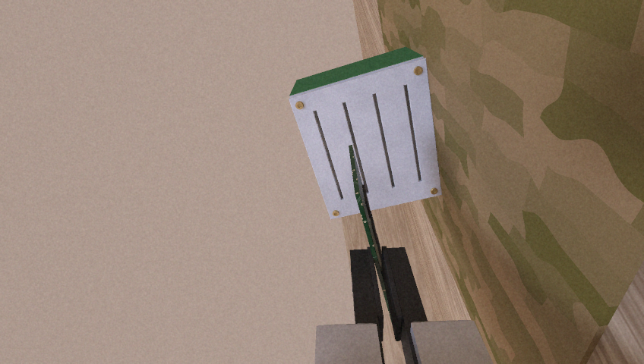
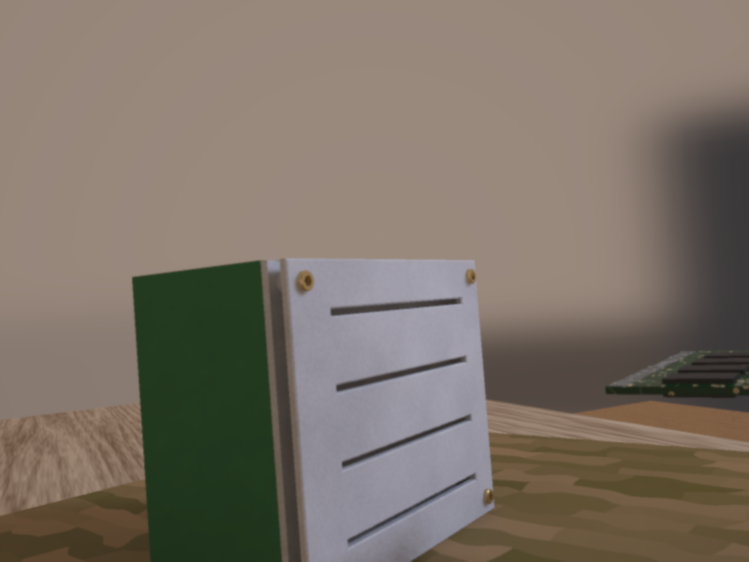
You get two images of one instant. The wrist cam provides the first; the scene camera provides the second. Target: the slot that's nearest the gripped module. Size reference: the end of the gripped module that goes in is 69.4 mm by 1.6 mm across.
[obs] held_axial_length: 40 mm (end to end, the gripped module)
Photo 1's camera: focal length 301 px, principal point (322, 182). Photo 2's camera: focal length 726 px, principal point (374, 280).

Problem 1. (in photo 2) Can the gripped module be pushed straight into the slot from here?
Yes. It's lined up and straight, so guide it straight in.
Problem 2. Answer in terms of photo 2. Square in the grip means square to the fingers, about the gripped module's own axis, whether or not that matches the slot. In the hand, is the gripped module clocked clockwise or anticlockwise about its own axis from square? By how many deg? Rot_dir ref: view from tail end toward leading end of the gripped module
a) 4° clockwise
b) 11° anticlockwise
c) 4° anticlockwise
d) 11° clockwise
b
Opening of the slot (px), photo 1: (356, 152)
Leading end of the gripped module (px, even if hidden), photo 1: (367, 208)
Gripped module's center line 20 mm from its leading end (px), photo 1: (372, 235)
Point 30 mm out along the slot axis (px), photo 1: (360, 173)
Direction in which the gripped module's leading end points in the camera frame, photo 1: [0.02, -0.50, 0.87]
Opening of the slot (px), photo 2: (410, 372)
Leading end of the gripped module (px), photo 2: (649, 369)
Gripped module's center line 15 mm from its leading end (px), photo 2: (718, 368)
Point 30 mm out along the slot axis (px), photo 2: (507, 371)
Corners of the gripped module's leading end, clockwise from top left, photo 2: (606, 385), (679, 352), (680, 358), (607, 393)
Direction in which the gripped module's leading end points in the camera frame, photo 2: [-0.82, 0.08, 0.56]
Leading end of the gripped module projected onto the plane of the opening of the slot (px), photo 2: (410, 371)
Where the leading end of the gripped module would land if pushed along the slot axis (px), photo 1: (356, 152)
